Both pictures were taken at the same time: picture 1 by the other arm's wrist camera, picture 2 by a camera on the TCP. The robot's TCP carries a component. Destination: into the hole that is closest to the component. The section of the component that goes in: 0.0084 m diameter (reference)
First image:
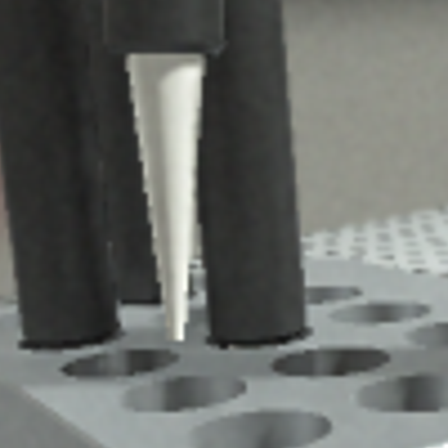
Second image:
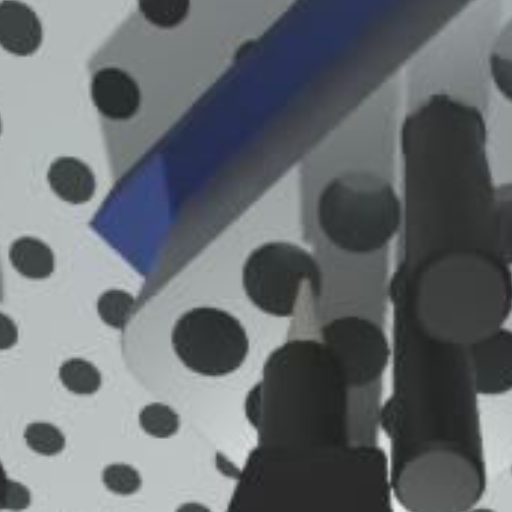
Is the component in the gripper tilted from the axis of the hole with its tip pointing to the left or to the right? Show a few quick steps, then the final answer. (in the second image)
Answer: Tip at (305, 282)
30 mm back along its center line: (304, 368)
If it were straight, that would be at (291, 361)
The difference has a component of 14.5 px to the right
At about 6.49 px/mm, that's 14.5 / 6.49 = 2.2 mm
Its tail end leans asin(2.2 / 30) = 4° that way, so its tip points to the left
Answer: left
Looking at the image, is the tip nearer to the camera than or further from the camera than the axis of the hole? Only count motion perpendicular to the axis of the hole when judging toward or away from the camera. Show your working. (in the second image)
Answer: The second image: tip at (305, 282), hole at (281, 280)
The first image: tip at (176, 339), hole at (181, 393)
Let g be the gap along the axis, d the offset away from the second image's camera, and s the offset to the right in the second image
s ≈ 4.2 mm
In the second image it looks -0.6 mm out along the axis: 0.4 g + 0.91 d - 0.02 s = -0.6
In the first image it looks 6.2 mm out along the axis: 0.97 g - 0.14 d + 0.21 s = 6.2
Solving: g = 5.1 mm, d = -2.8 mm
Answer: nearer
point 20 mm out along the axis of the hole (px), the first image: (163, 213)
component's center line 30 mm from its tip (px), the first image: (166, 71)
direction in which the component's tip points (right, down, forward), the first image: [0.01, 0.99, 0.15]
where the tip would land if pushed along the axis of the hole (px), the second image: (307, 271)
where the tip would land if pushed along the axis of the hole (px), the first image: (180, 381)
